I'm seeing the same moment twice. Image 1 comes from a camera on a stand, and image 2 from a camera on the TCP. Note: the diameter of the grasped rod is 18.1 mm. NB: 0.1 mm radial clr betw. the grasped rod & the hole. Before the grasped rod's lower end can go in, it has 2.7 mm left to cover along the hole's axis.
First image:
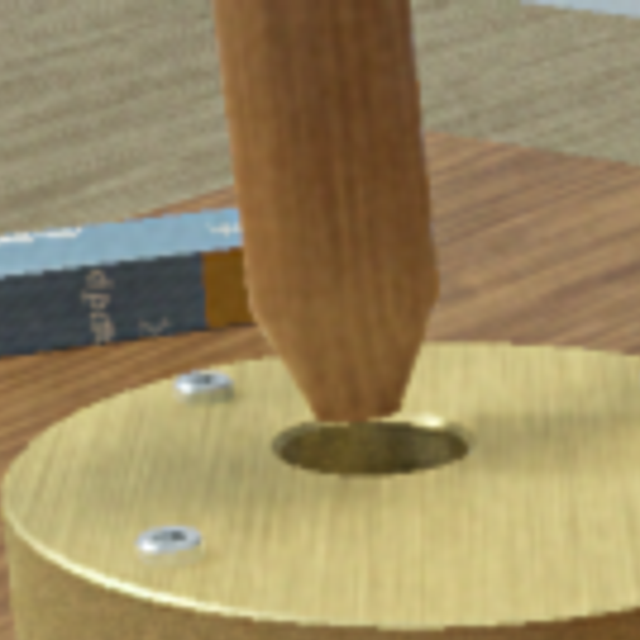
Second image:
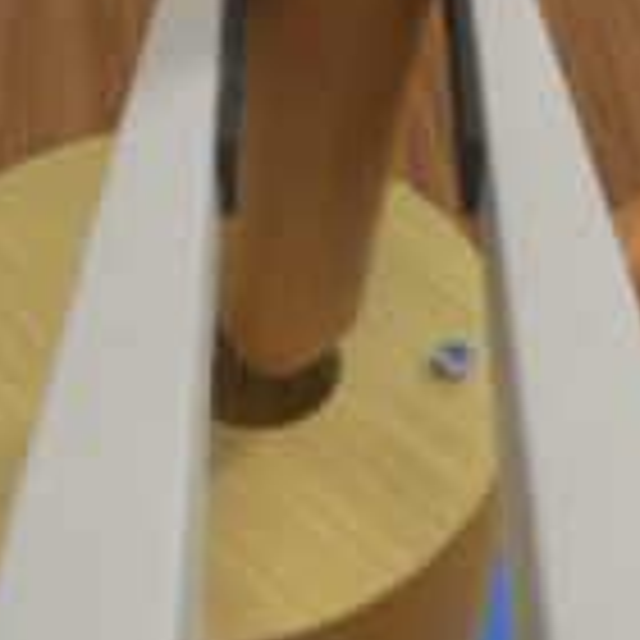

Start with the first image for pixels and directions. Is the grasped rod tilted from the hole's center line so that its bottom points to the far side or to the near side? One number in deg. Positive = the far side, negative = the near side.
-6
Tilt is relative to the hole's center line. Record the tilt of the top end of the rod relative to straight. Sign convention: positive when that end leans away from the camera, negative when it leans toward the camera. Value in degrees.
6°
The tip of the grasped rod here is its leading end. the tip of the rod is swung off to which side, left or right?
right
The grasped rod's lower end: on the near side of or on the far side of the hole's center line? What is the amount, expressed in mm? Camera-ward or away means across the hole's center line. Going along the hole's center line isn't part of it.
Far side, 1.1 mm
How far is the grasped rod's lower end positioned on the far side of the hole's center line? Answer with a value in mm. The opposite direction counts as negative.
1.1
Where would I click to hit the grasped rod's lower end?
(357, 413)
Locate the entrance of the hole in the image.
(374, 443)
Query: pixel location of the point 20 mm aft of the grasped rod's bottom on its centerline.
(333, 201)
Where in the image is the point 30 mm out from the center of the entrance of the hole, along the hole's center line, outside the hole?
(359, 126)
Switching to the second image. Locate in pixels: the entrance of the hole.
(259, 364)
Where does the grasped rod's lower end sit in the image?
(274, 349)
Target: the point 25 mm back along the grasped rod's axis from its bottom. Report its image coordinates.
(298, 211)
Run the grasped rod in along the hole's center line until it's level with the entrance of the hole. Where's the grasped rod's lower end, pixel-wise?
(274, 363)
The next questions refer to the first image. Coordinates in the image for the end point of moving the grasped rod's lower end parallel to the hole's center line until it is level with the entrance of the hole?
(359, 440)
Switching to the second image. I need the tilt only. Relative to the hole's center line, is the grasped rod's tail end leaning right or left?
Right
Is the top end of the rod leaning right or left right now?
Right
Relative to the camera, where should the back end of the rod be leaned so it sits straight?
Away from the camera
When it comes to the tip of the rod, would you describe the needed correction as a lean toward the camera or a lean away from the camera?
Toward
